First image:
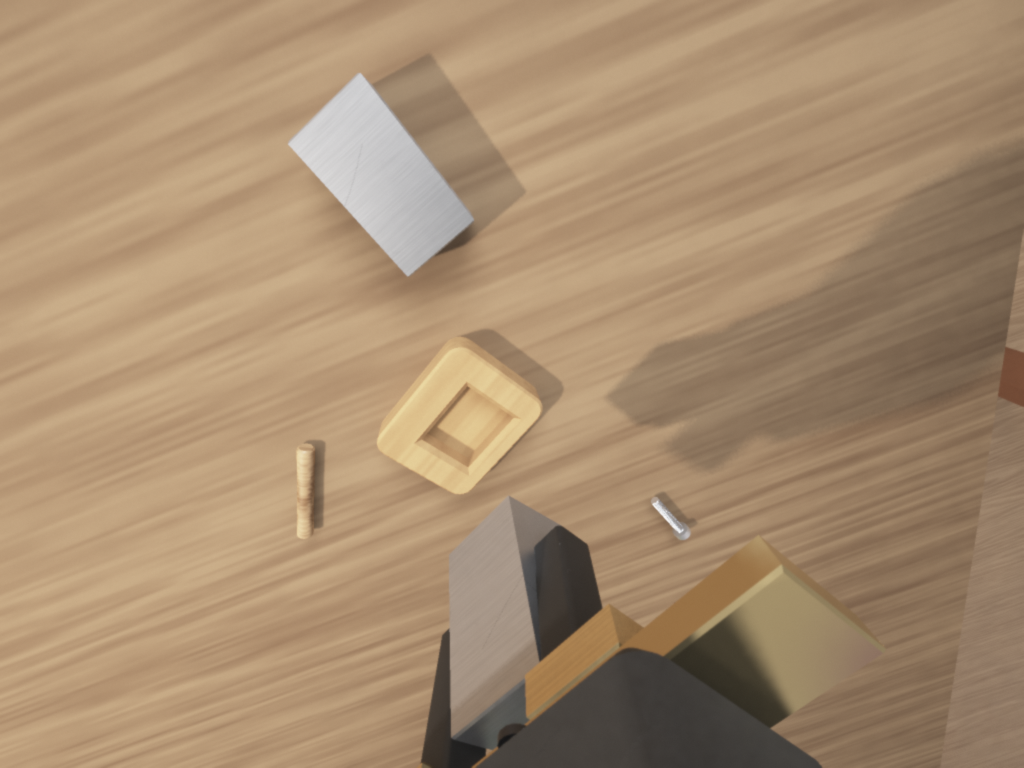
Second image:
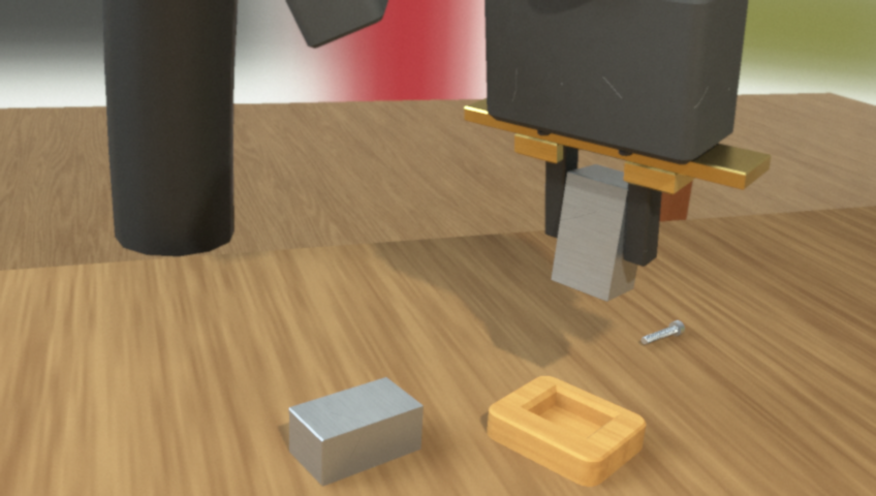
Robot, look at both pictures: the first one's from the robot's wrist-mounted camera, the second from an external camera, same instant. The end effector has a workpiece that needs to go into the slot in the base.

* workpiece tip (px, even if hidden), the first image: [505, 539]
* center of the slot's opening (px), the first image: [468, 431]
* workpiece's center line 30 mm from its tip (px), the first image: [521, 642]
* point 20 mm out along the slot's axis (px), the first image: [470, 462]
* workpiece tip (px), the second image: [592, 285]
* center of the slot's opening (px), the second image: [570, 410]
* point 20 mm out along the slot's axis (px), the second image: [576, 367]
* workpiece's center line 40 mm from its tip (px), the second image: [608, 189]
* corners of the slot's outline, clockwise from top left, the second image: [526, 407], [557, 387], [614, 413], [585, 435]
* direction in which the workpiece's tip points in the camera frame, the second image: [-0.09, 0.93, 0.35]
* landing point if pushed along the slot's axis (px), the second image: [577, 400]
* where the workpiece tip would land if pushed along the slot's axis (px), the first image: [490, 438]

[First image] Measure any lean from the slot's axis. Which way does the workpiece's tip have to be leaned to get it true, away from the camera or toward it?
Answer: Away

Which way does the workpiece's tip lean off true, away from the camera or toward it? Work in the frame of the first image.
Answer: Toward

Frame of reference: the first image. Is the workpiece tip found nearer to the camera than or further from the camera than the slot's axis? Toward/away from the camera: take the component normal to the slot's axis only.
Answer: further

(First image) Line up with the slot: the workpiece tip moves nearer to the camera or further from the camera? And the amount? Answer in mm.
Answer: nearer, 4.3 mm

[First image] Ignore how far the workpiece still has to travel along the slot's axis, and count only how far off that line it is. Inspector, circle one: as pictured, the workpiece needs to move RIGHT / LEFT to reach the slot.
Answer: Left
